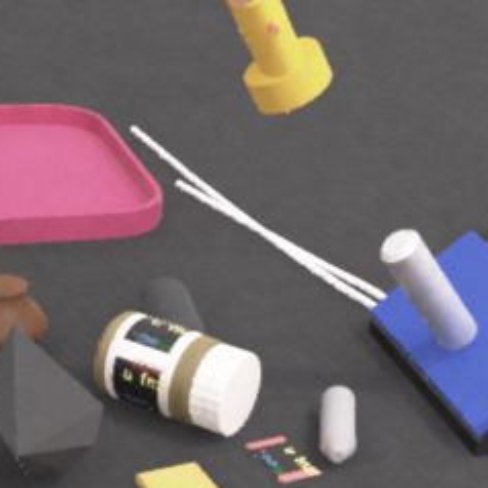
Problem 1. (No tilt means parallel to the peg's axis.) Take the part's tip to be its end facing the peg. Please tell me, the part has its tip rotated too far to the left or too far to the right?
Too far to the left.

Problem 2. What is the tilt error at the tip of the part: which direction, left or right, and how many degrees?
Left, 8°

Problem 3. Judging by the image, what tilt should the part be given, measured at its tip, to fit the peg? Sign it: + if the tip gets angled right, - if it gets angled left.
8°

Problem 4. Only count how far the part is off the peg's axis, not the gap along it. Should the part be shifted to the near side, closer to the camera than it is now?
Yes

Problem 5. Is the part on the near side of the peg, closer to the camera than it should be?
No

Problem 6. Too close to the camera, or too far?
Too far.
